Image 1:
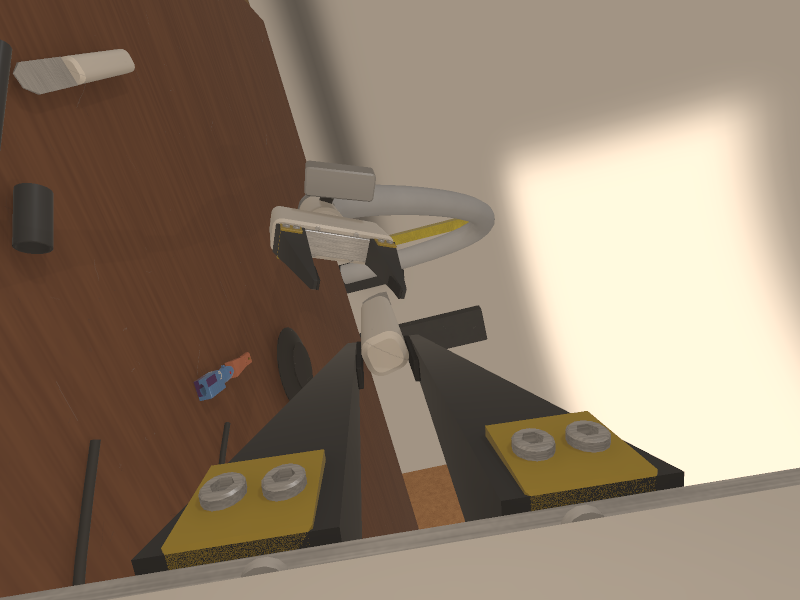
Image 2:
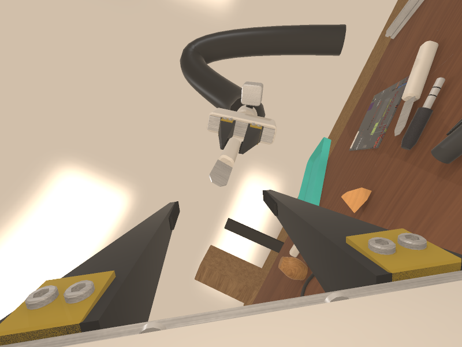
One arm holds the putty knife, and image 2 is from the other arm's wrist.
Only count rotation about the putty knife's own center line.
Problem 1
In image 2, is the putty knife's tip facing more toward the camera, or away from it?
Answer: Toward
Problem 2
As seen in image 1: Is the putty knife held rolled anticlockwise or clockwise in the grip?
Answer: Anticlockwise
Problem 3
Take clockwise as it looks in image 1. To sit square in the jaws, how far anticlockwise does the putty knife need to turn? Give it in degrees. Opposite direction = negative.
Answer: -18
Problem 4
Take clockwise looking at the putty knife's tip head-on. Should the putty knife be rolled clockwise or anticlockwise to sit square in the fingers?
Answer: Anticlockwise
